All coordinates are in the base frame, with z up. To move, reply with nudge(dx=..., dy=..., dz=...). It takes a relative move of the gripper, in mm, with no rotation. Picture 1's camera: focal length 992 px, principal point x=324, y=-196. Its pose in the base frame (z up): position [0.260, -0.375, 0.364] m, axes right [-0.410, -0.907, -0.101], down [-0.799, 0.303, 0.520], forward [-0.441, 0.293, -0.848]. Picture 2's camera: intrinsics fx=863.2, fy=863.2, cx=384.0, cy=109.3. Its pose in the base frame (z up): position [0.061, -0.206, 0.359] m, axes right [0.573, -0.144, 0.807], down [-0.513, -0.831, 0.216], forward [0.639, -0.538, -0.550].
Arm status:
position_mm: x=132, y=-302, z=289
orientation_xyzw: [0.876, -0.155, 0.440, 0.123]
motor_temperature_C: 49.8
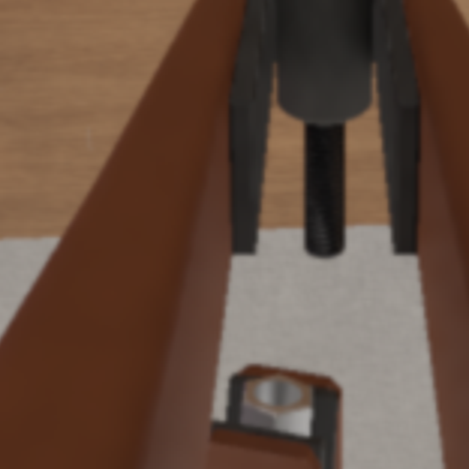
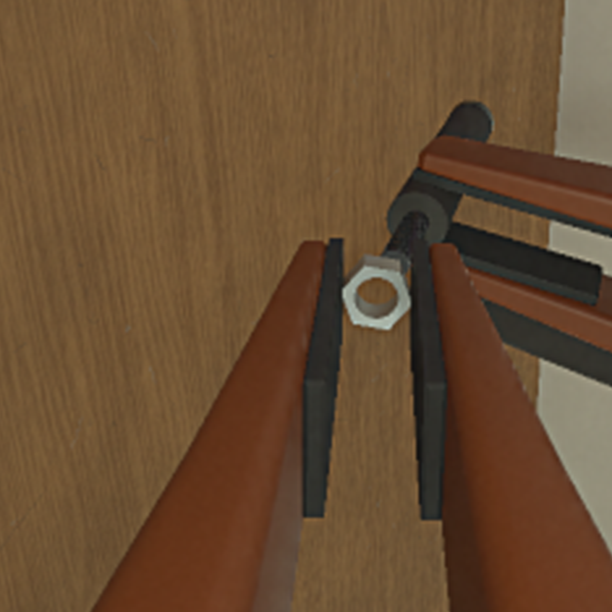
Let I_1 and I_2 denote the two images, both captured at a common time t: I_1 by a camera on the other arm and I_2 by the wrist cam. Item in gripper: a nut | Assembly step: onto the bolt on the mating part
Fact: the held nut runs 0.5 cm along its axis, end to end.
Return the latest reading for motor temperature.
49.8 C
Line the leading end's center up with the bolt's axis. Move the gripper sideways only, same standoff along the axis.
nudge(dx=-3, dy=-6, dz=-2)
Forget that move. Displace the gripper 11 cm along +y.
nudge(dx=0, dy=110, dz=0)
